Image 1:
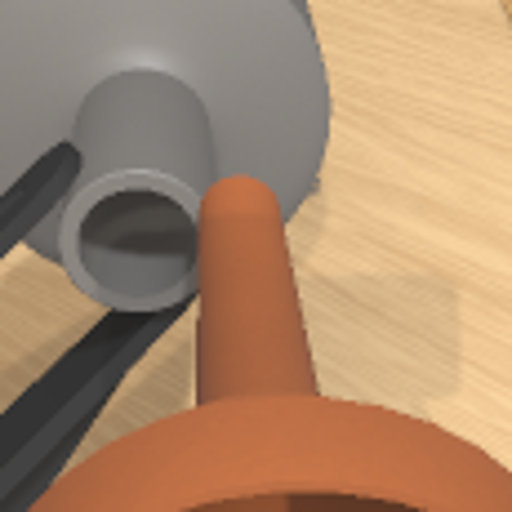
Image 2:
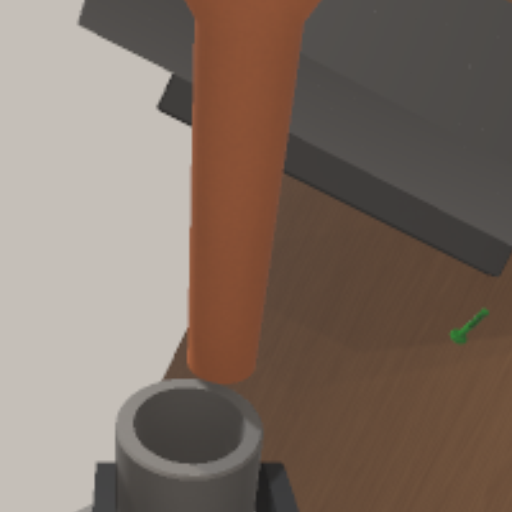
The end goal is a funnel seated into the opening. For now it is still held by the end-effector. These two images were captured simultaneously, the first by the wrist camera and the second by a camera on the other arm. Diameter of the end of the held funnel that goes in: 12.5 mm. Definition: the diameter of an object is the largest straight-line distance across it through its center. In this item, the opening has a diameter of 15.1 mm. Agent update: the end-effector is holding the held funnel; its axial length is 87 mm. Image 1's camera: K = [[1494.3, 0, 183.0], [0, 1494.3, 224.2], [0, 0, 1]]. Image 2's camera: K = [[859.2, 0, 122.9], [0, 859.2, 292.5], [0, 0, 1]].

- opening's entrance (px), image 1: (137, 244)
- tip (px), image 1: (239, 213)
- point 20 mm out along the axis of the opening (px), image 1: (134, 324)
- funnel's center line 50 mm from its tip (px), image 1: (261, 445)
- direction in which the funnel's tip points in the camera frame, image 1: [-0.01, -0.44, 0.90]
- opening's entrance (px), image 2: (189, 423)
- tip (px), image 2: (221, 361)
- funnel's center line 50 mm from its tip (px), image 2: (249, 17)
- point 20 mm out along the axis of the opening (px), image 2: (196, 301)
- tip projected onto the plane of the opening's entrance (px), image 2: (220, 366)
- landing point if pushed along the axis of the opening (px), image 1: (239, 209)
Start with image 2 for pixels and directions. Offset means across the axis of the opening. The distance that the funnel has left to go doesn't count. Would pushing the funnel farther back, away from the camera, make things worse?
Yes
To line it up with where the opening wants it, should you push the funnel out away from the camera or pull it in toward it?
Pull in
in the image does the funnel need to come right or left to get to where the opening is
left
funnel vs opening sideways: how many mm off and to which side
3.9 mm, right
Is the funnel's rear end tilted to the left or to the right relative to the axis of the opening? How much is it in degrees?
0°
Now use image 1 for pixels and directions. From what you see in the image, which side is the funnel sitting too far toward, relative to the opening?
The right
